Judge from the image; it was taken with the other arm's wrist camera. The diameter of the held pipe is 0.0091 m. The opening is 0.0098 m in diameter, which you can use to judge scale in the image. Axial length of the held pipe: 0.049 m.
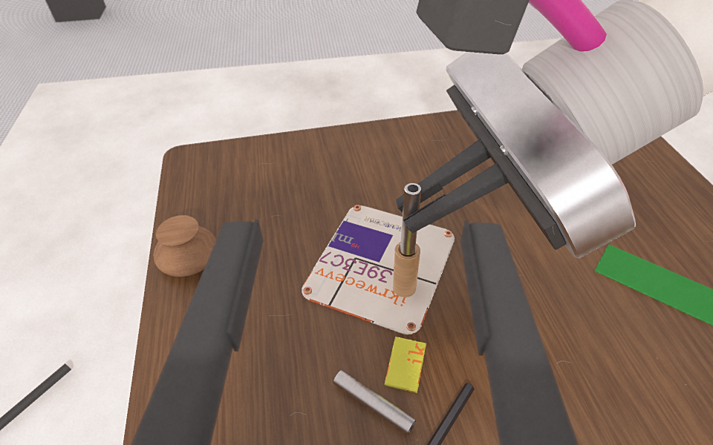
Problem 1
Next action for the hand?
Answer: Shift the held pipe 2 mm to the far side. Then push it straight in.
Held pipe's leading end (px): (407, 249)
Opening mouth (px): (407, 249)
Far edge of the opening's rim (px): (408, 243)
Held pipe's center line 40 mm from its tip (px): (411, 201)
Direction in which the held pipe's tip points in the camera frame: [0.02, 0.69, 0.72]
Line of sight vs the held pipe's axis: 41 deg
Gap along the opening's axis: 2 mm
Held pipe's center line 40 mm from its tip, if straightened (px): (411, 201)
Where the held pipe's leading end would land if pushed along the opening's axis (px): (407, 251)
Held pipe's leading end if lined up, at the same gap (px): (407, 247)
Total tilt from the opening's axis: 0 deg
